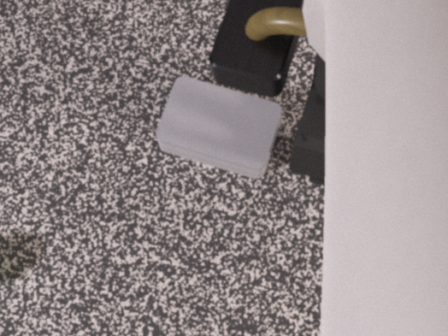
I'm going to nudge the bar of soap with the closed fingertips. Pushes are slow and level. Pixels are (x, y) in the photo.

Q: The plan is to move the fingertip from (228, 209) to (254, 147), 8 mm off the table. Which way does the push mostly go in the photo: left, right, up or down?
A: up

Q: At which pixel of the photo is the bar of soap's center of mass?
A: (219, 127)

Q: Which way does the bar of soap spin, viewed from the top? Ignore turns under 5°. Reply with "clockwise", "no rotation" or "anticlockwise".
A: anticlockwise
